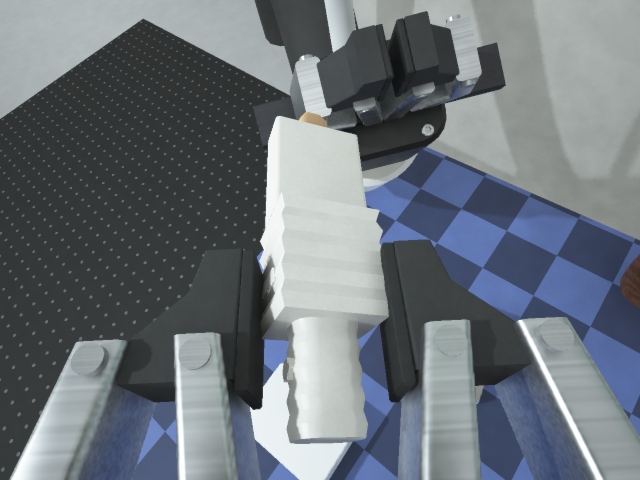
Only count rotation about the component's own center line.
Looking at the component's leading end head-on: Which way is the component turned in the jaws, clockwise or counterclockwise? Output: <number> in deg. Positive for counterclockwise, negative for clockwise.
21.1
